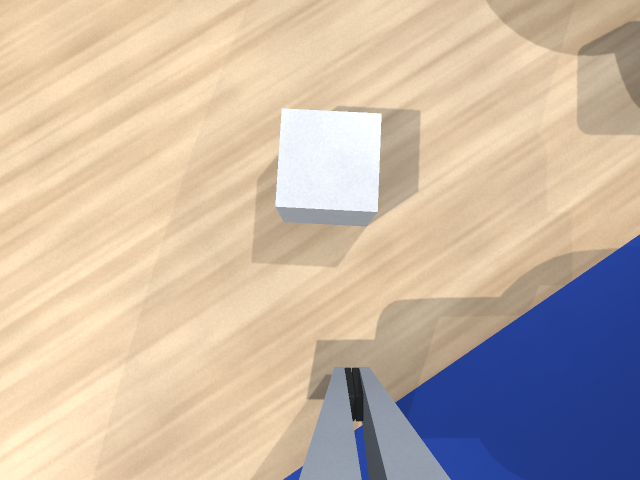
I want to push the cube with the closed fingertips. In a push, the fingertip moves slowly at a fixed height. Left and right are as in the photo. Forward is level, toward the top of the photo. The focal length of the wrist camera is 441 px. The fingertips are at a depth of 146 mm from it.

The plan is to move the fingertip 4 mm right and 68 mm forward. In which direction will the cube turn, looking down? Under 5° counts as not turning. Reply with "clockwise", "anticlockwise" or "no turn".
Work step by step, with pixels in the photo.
The push goes from (351, 379) to (361, 176).
In the photo, it goes mostly up.
The center of mass is at (328, 172). Projected to the push's height, it's at (327, 180).
The push's line passes right of the center of mass.
Pushing up, right of the center of mass, turns it counterclockwise.
Answer: anticlockwise

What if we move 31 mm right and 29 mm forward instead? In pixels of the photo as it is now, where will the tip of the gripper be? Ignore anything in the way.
(442, 290)
